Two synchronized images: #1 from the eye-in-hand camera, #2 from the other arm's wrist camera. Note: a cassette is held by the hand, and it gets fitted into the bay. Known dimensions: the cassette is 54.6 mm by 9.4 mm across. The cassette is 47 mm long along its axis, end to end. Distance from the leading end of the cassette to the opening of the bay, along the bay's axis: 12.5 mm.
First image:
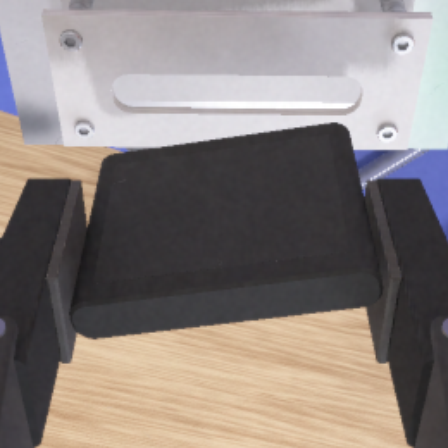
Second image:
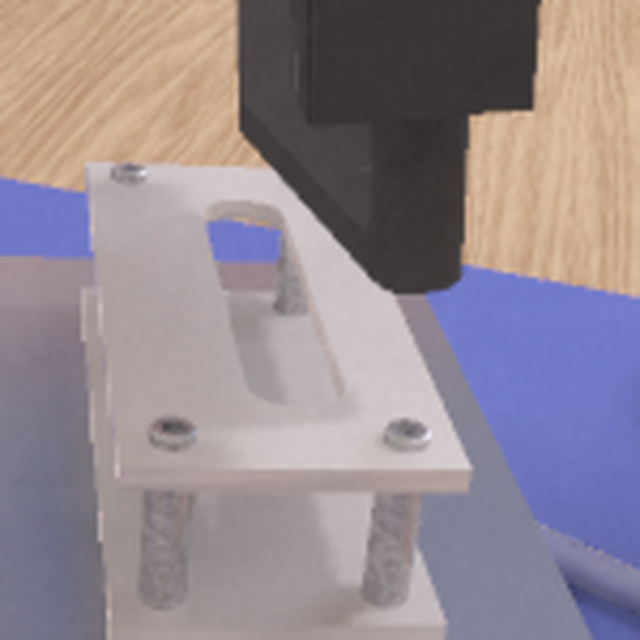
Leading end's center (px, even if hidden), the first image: [224, 154]
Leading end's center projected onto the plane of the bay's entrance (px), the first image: [225, 120]
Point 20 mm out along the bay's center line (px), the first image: [236, 152]
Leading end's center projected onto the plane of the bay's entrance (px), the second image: [328, 301]
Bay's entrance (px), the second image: [267, 291]

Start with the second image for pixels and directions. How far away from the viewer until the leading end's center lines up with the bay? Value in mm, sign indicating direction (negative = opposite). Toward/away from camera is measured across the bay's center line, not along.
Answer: 1.2
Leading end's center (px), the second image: [339, 200]
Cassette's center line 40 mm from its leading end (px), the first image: [223, 279]

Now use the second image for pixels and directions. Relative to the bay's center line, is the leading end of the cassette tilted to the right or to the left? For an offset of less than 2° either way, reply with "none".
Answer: Right

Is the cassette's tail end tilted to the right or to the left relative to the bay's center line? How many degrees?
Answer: Left, 6°
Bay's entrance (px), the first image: [236, 95]

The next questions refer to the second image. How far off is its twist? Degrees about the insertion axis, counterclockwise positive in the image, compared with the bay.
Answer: +10

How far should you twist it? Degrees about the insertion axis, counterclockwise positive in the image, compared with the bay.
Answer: -10

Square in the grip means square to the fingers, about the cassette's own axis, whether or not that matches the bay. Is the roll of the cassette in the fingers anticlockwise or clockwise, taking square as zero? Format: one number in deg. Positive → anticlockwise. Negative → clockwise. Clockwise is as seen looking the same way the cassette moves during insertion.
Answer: 10
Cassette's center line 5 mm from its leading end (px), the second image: [339, 157]
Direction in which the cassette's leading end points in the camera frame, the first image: [0.00, -0.62, 0.78]
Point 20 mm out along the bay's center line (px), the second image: [281, 126]

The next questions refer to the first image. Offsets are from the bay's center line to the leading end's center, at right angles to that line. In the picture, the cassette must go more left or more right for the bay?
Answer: More right

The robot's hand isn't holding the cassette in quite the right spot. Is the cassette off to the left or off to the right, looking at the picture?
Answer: It's off to the left.

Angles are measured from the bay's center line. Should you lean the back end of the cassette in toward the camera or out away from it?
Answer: away

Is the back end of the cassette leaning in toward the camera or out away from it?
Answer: toward
